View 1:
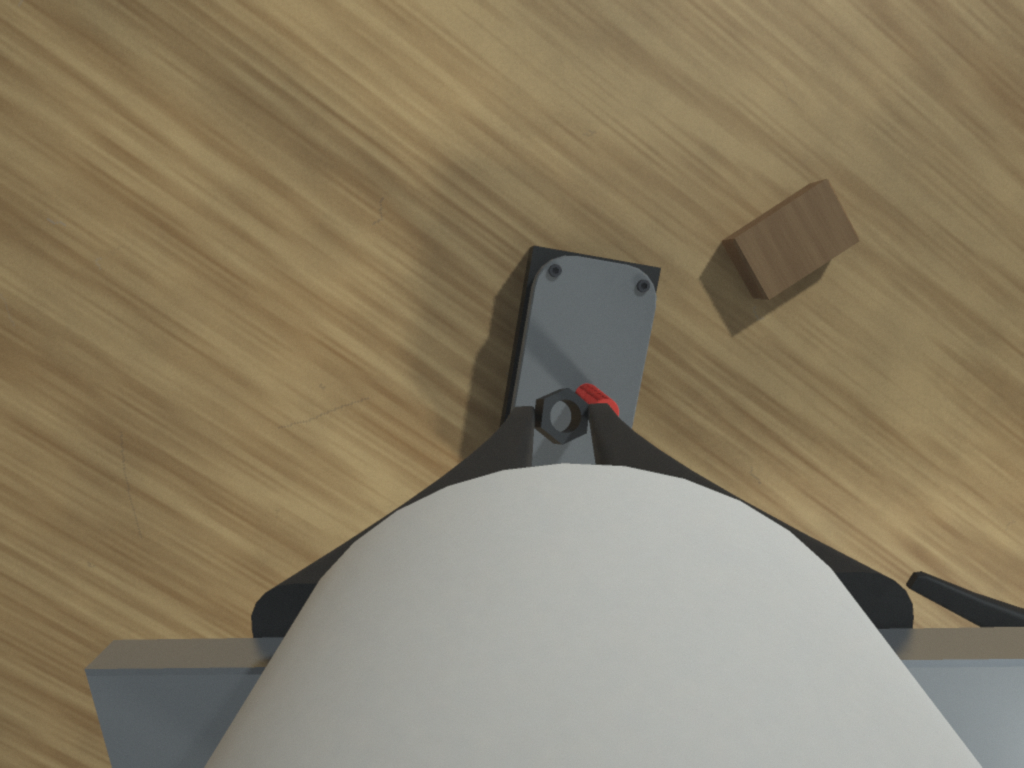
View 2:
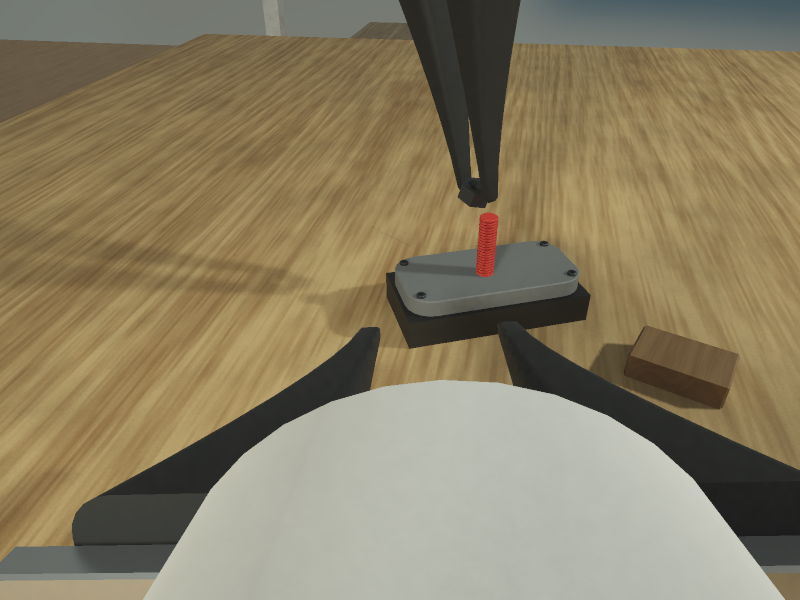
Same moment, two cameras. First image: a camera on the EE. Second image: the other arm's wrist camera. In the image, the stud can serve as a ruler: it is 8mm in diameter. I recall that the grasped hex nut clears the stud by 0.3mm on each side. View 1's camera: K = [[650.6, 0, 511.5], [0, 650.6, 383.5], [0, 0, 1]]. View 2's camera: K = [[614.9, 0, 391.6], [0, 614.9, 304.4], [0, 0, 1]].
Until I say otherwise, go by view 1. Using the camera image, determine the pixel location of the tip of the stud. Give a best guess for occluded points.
(605, 412)
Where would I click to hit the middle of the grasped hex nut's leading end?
(556, 416)
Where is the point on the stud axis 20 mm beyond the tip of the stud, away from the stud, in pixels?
(623, 429)
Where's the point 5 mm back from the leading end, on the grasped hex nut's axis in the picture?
(563, 416)
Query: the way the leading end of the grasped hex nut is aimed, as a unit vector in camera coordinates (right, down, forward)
[-0.30, 0.05, 0.95]
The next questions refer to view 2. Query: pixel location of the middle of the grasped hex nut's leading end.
(472, 199)
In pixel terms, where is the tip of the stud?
(489, 216)
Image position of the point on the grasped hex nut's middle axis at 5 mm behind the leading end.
(476, 189)
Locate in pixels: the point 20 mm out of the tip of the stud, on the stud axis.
(493, 171)
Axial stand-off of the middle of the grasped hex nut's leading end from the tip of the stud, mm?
2 mm
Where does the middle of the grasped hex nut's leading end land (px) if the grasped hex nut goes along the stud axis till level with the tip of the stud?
(472, 203)
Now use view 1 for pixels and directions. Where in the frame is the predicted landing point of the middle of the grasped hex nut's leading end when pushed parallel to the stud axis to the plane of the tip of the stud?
(555, 414)
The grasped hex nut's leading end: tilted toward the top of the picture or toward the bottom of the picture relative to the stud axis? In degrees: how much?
down, 11°
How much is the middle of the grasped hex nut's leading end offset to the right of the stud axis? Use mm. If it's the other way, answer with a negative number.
-14
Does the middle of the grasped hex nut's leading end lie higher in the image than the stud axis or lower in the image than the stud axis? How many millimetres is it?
0 mm
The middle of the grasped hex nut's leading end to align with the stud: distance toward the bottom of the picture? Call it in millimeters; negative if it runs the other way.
0
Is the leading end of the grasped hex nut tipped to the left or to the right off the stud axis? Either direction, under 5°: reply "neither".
left
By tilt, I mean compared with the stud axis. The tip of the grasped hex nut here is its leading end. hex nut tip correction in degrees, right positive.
13
